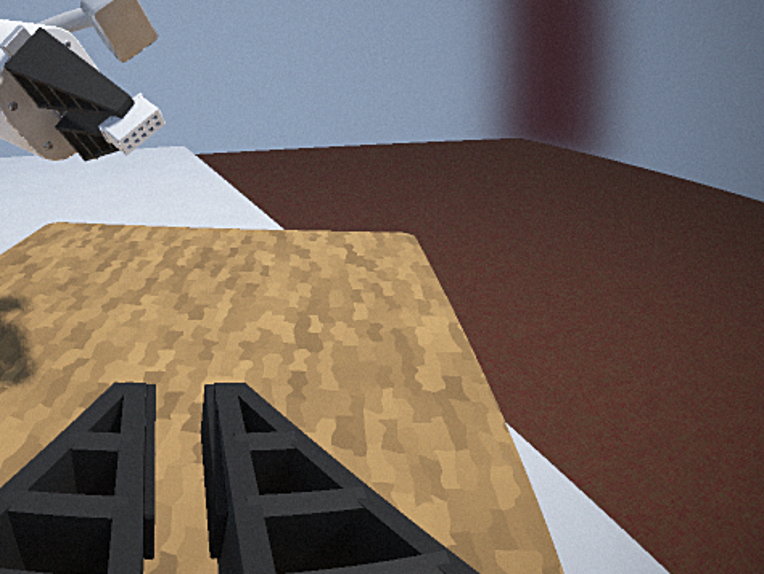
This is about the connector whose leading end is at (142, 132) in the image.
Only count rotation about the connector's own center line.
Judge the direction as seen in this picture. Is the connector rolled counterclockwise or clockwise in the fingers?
Clockwise
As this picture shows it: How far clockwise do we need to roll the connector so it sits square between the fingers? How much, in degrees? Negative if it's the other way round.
-4.6
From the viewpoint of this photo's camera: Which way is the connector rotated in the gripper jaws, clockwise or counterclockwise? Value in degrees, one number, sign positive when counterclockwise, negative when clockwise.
-4.6
